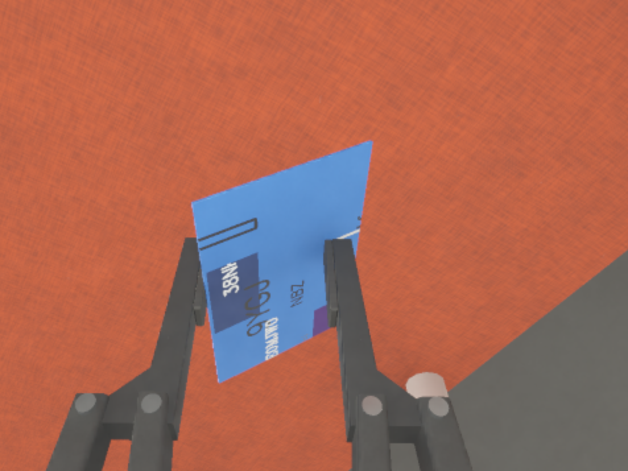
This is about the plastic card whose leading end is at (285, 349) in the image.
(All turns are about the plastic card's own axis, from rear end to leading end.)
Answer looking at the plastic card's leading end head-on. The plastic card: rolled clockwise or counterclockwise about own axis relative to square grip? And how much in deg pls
clockwise, 30°

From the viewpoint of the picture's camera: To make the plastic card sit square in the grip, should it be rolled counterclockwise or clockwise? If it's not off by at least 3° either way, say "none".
clockwise
